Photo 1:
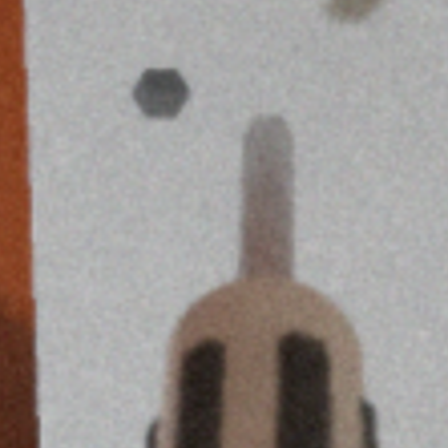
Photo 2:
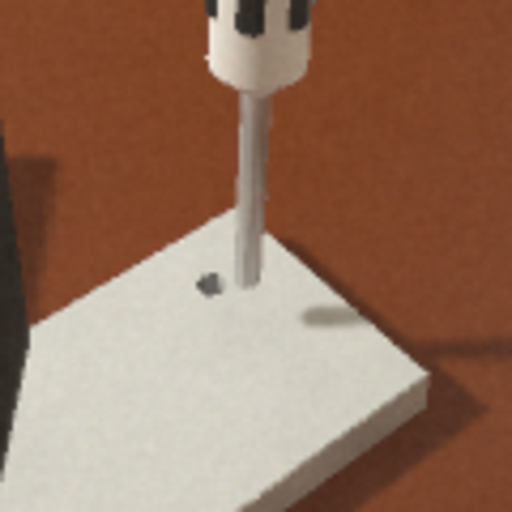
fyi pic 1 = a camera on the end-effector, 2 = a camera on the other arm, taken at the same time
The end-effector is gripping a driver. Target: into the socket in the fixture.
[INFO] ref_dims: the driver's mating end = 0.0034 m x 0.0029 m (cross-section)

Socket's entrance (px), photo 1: [161, 93]
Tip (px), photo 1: [268, 135]
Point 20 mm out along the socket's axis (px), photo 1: [162, 243]
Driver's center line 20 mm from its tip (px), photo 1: [265, 265]
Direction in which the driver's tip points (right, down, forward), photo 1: [0.05, -0.60, 0.80]
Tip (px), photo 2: [247, 281]
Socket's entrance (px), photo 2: [211, 284]
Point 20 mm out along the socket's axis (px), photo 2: [207, 174]
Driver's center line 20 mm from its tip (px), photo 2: [253, 154]
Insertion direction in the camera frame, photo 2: [-0.01, 0.75, 0.67]
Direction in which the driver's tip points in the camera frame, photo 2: [-0.06, 0.81, 0.59]
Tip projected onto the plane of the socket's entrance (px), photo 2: [247, 316]
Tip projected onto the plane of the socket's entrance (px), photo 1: [265, 89]
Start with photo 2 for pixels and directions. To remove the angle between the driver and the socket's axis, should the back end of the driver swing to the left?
Yes
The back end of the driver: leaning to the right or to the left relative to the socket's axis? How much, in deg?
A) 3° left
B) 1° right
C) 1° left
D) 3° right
D
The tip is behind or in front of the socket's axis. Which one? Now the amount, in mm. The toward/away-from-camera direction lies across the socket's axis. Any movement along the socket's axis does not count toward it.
5.4 mm in front
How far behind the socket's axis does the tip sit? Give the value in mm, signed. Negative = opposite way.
-5.4
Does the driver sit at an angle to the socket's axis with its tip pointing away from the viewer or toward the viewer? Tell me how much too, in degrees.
5° toward
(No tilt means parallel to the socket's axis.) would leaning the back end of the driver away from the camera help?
no
